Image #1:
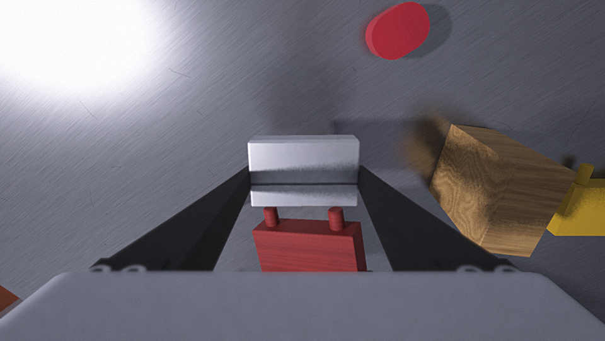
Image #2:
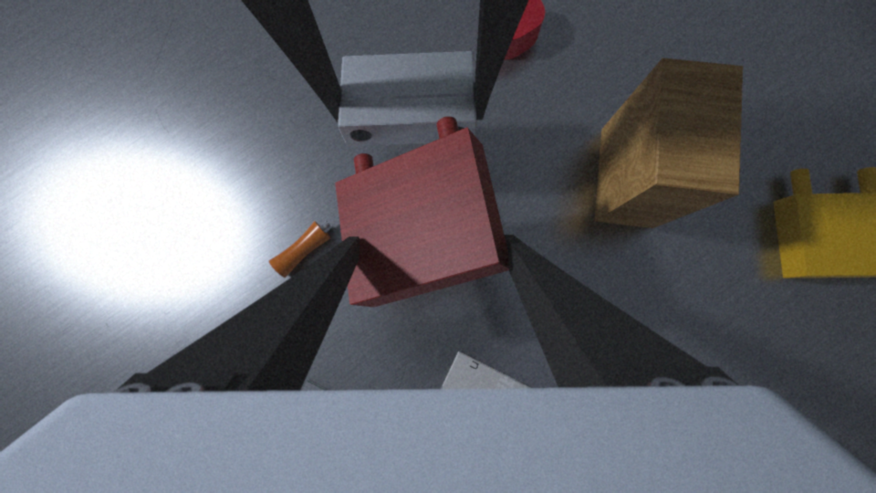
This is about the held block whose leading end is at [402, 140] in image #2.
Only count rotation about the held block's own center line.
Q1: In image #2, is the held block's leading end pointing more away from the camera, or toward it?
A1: away
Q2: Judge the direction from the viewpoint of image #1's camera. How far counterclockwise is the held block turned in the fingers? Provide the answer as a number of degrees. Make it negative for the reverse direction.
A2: -26
